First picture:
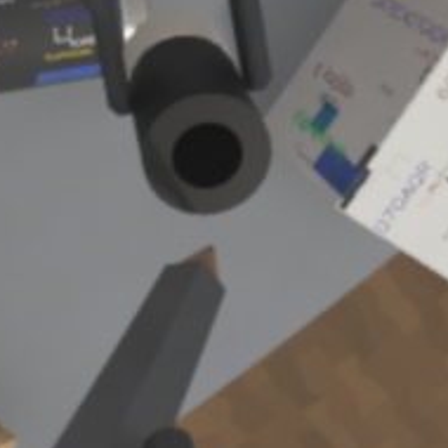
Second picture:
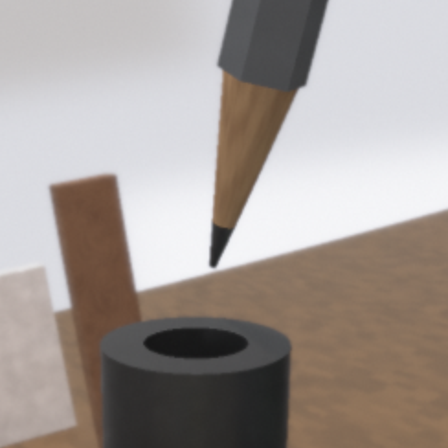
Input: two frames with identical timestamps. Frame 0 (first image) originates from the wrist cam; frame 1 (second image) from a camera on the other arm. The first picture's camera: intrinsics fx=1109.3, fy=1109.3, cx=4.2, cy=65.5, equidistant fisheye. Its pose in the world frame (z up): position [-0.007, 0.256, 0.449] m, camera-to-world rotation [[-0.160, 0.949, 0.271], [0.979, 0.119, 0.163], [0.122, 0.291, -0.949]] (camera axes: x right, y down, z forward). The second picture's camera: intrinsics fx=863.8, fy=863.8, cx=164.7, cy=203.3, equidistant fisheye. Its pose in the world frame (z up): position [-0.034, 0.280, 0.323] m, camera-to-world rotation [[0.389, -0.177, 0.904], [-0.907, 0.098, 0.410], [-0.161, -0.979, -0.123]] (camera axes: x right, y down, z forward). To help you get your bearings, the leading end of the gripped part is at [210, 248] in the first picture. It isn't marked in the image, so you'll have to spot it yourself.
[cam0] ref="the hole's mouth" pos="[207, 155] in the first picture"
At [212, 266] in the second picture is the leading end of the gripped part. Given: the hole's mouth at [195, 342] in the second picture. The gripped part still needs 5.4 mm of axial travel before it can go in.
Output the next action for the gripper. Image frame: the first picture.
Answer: Swing the gripped part's back end 10° right and 17° to the far side, pivoting on its leading end. Move the gripped part 3.8 mm right and 12.8 mm to the near side. Then push it straight in.
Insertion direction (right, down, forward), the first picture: [0.04, -0.31, 0.95]
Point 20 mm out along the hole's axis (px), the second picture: [196, 155]
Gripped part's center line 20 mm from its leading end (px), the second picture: [252, 111]
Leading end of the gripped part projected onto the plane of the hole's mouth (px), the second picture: [212, 310]
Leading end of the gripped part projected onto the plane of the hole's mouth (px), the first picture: [206, 232]

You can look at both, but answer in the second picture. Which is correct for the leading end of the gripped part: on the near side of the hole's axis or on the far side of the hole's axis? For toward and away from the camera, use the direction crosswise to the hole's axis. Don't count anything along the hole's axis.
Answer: Far side

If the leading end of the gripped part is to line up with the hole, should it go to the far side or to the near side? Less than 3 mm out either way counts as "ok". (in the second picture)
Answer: Near side
